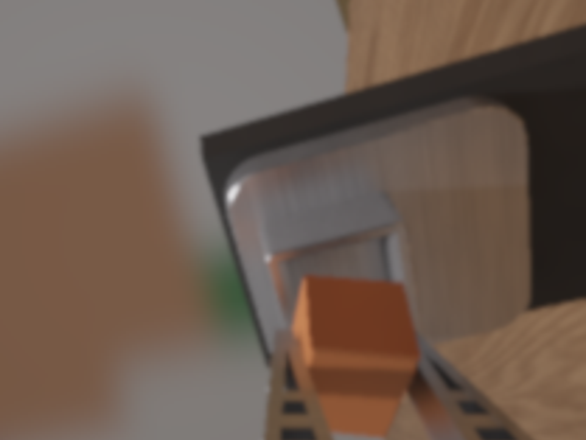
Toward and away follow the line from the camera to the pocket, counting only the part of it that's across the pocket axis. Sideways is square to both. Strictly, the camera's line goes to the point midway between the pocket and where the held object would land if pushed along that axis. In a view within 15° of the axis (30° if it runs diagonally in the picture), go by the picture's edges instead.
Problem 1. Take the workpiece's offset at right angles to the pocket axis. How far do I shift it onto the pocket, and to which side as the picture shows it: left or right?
3 mm to the right
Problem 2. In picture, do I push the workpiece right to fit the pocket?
Yes
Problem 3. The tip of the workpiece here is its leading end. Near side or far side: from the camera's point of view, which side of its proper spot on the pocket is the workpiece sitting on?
Near side
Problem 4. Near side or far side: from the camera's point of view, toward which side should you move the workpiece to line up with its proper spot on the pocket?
Far side
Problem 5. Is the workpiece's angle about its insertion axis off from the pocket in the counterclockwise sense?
No.
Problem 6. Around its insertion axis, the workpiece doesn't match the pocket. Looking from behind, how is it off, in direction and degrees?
Clockwise by 18°
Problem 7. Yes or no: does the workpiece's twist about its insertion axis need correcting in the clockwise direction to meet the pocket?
No
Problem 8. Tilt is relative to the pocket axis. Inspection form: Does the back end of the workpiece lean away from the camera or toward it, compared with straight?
The back end leans 7° away from the camera.
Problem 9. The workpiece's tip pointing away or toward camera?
toward
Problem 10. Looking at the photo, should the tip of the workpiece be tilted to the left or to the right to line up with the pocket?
To the left.
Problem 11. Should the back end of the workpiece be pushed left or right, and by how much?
Right, 9°
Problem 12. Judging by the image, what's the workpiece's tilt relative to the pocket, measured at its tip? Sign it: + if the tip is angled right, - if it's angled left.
9°
